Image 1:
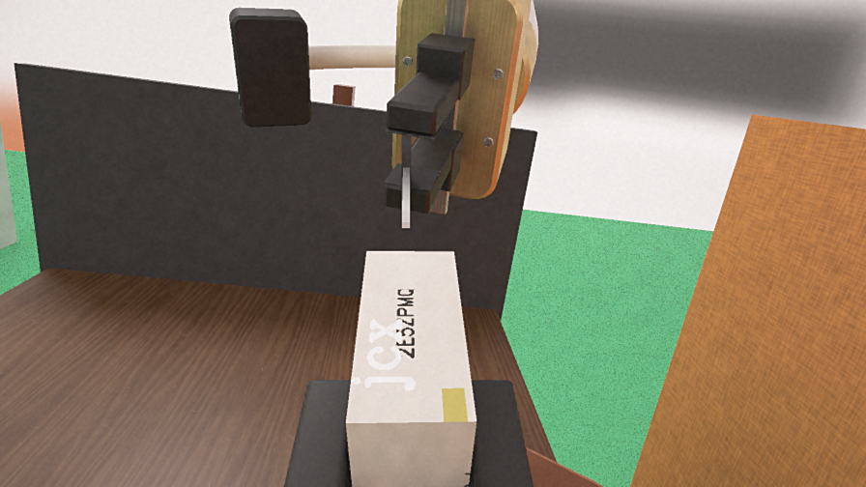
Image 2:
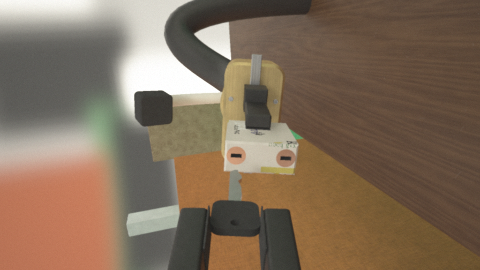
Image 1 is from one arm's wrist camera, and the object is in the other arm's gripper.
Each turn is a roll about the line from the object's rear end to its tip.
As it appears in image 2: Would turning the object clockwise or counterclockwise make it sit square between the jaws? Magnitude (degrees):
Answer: Counterclockwise, 2.5°
